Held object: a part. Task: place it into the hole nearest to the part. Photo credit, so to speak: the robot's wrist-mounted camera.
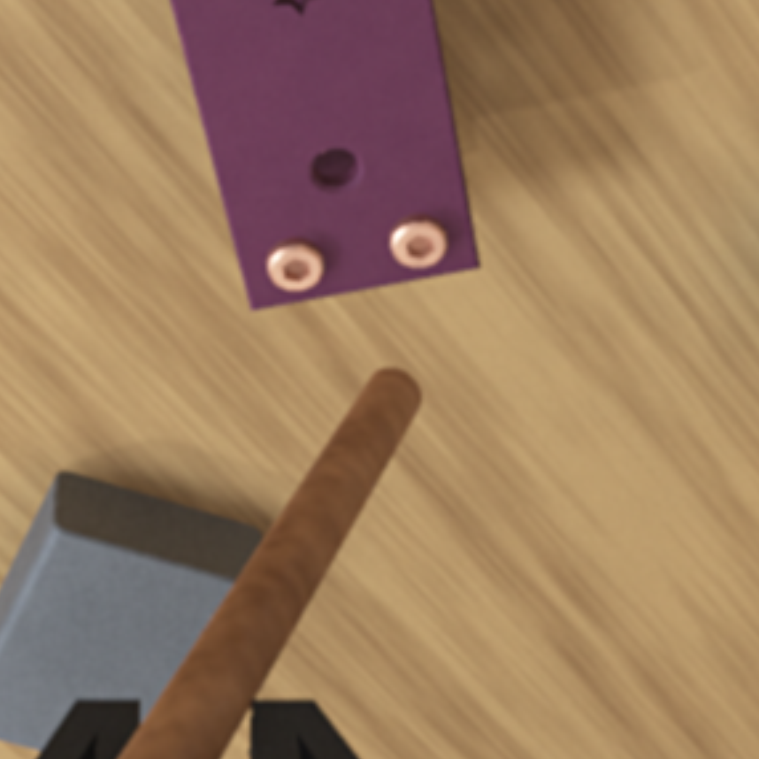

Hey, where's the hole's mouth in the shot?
(336, 170)
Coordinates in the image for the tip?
(394, 393)
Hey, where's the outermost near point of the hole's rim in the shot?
(332, 151)
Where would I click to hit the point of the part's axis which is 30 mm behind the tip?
(251, 627)
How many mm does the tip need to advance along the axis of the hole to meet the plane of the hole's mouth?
37.1 mm
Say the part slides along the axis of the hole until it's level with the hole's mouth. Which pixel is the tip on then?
(337, 115)
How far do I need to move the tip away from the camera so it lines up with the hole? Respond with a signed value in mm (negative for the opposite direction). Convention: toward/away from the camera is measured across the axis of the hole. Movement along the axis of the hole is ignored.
6.0
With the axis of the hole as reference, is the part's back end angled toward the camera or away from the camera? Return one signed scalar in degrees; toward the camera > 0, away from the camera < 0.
20
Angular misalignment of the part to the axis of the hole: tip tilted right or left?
right
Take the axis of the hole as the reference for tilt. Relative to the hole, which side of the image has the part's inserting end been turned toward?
Right
